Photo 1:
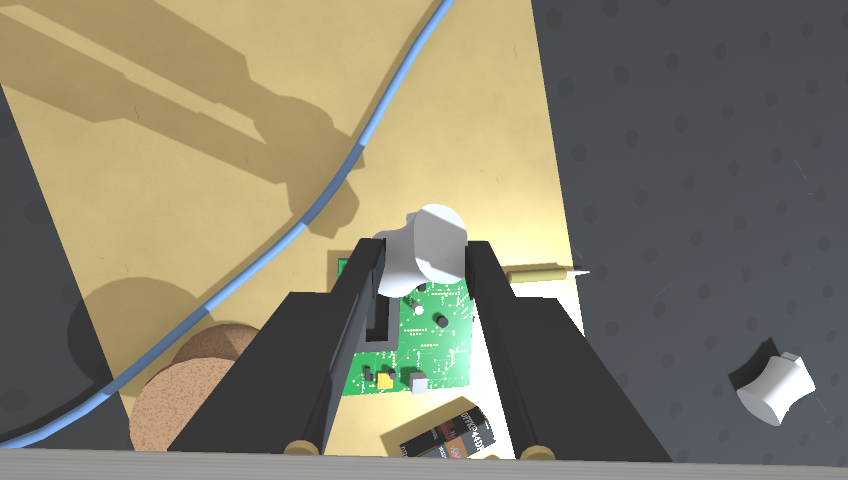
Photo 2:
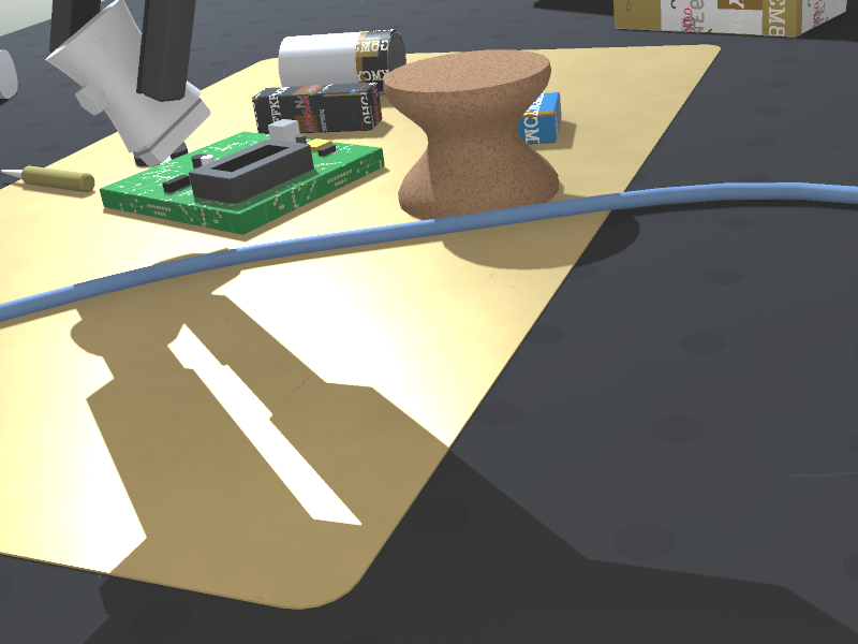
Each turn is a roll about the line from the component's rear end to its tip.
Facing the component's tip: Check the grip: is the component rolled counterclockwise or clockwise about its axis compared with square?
Clockwise
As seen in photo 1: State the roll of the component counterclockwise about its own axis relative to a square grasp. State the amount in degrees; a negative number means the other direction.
+3
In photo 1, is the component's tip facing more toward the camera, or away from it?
Away
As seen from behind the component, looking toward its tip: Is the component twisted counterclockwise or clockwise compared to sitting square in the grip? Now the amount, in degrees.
Counterclockwise, 3°
